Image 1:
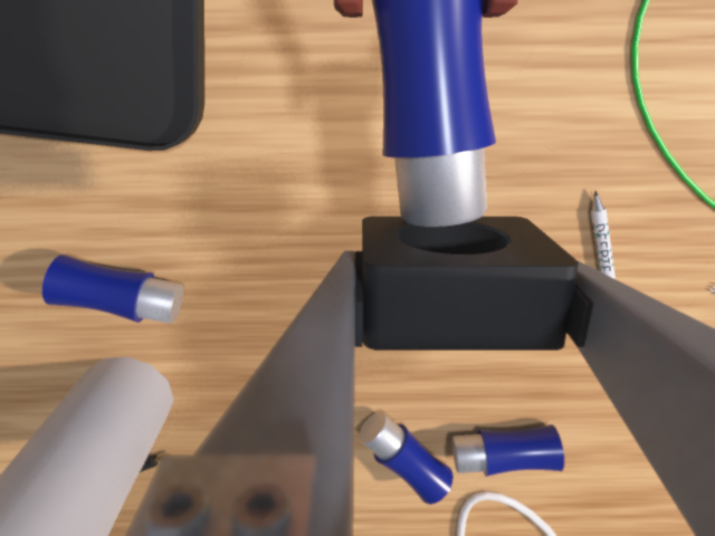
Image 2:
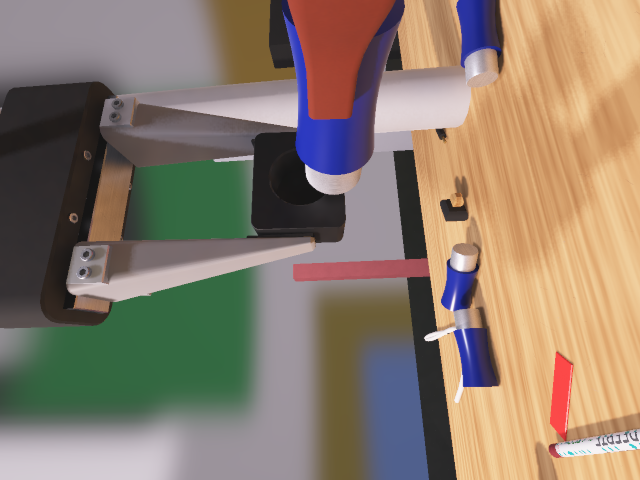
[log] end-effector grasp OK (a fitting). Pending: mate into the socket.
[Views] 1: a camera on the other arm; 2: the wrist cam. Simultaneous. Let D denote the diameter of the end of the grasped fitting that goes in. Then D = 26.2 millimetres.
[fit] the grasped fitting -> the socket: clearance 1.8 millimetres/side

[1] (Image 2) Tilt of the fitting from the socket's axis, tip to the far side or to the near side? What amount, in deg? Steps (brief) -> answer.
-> If it were straight, the fitting would be seen about 29° from end-on
It's seen about 37° from end-on
Its rear end leans 37 - 29 = 8° to the far side, so its tip points to the near side
Final answer: Near side, 8 degrees

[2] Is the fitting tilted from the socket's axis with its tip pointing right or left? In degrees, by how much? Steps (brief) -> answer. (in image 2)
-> Tip at (333, 172)
30 mm back along its center line: (335, 126)
If it were straight, that would be at (334, 134)
The difference has a component of 1.8 px right
At about 2.55 px/mm, that's 1.8 / 2.55 = 0.7 mm
Its rear end leans asin(0.7 / 30) = 1° that way, so its tip points left
Final answer: Left, 1 degree
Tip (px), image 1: (443, 214)
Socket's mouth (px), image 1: (452, 235)
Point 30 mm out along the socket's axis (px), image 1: (460, 124)
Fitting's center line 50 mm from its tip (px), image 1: (429, 39)
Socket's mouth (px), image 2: (301, 175)
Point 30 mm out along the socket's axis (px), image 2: (295, 138)
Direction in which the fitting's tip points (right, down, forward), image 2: [0.00, 0.43, 0.90]
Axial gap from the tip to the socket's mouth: 1.8 mm
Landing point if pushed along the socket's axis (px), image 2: (333, 174)
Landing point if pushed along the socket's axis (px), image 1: (442, 220)
